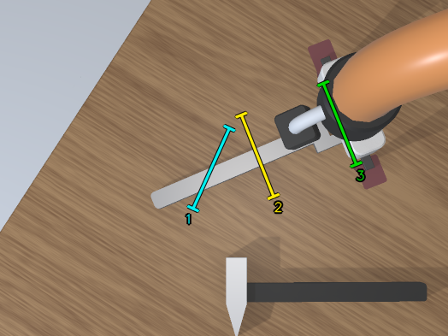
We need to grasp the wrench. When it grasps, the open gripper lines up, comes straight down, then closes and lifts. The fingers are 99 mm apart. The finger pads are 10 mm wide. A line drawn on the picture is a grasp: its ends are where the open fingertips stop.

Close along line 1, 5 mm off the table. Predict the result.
It swings in the fingers, since they grip too far from its center of mass.
